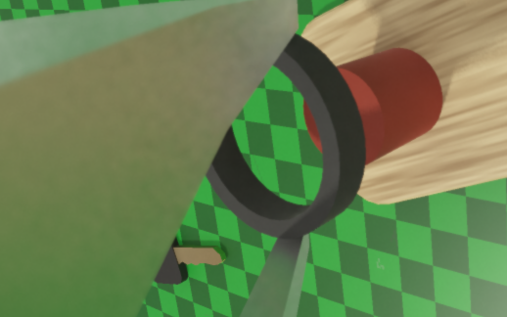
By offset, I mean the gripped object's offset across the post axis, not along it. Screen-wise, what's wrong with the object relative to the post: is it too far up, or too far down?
It's too far up on the screen.

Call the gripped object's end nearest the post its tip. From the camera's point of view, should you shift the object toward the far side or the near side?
The near side
